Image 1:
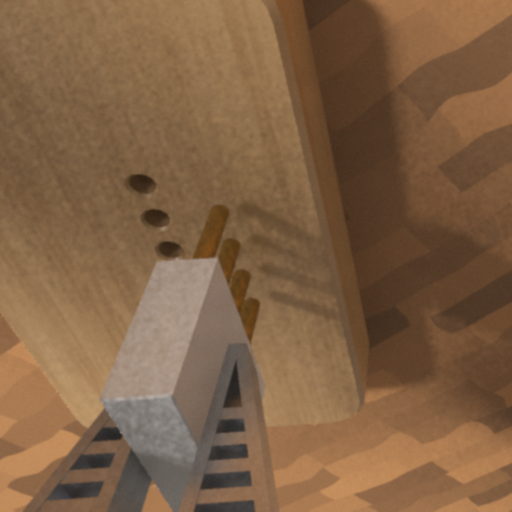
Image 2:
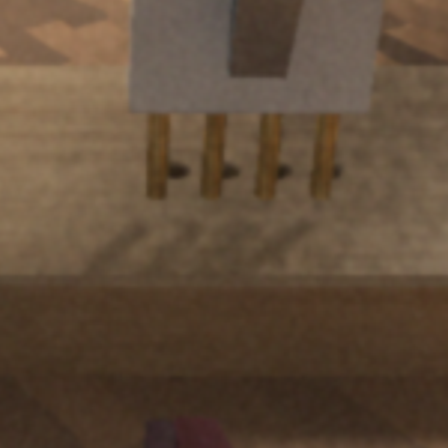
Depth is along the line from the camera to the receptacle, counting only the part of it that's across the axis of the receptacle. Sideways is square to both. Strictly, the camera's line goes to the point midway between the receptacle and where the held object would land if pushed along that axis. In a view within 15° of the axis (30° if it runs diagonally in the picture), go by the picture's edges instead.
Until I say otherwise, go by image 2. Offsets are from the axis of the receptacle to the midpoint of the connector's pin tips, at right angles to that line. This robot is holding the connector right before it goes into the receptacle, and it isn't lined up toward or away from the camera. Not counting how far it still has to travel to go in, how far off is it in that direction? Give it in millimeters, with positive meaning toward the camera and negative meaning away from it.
+13.7 mm
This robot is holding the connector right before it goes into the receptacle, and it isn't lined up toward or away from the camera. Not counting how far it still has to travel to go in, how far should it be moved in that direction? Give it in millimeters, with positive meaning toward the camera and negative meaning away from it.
-13.7 mm
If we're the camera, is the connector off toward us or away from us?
toward us
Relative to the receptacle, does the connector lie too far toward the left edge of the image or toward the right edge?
It lies too far toward the left edge.
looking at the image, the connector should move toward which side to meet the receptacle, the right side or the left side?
the right side
